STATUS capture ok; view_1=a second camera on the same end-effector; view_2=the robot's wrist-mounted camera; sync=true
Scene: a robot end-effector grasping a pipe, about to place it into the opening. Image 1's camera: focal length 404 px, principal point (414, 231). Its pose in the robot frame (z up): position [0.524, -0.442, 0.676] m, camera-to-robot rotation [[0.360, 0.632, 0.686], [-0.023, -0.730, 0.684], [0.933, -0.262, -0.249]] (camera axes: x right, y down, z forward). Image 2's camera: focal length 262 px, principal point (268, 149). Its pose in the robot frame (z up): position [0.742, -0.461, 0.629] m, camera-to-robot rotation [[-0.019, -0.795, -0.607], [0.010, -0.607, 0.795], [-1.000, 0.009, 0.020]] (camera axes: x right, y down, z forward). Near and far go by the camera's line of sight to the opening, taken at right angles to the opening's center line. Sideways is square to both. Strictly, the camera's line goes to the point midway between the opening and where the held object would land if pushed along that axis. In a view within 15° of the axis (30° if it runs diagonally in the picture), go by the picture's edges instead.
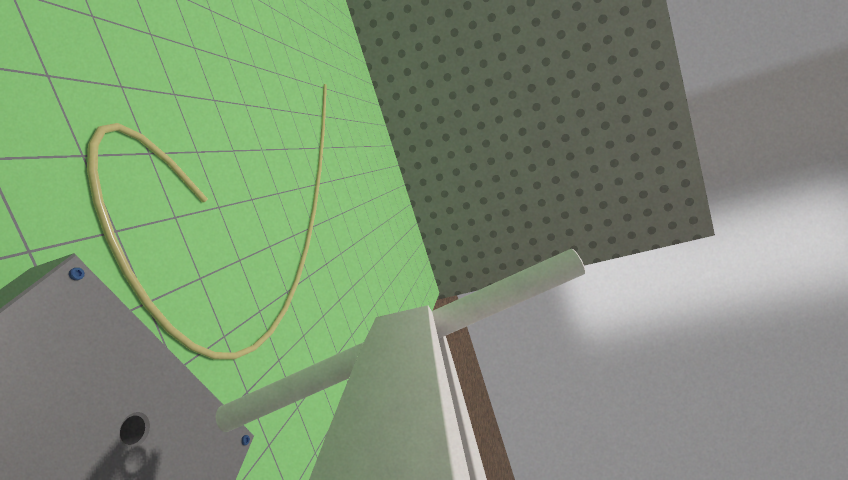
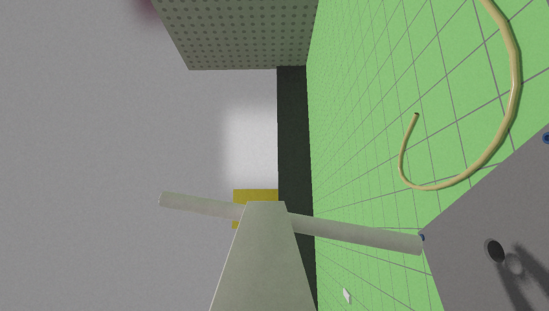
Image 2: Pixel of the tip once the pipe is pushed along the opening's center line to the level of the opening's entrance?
(498, 245)
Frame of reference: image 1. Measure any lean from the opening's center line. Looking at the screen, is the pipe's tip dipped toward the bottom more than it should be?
Yes
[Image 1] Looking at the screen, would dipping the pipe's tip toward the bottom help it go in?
No
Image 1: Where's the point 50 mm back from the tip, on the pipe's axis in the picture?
(354, 360)
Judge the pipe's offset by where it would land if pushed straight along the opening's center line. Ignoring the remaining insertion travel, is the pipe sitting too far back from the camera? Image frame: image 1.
Yes.
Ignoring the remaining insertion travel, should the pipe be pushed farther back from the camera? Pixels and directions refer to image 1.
No.
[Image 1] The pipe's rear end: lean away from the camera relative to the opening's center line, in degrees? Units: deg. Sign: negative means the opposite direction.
5
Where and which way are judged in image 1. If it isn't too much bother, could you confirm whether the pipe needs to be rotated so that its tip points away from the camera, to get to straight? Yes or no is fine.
Yes
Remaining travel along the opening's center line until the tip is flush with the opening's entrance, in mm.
35 mm
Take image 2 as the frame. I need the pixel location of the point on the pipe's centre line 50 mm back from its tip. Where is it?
(307, 225)
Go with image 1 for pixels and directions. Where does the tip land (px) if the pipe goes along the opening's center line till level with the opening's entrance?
(145, 432)
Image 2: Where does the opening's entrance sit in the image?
(493, 251)
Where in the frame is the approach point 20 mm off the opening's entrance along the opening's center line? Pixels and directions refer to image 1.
(179, 421)
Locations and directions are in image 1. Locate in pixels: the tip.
(224, 418)
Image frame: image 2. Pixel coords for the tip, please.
(418, 245)
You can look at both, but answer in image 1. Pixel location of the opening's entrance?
(135, 429)
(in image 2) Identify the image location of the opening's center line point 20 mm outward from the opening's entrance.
(449, 251)
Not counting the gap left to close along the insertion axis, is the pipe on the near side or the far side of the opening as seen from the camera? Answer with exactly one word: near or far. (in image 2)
near
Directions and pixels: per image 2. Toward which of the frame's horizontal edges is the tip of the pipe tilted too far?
Toward the bottom edge
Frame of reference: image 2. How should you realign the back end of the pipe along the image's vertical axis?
Tilt it down
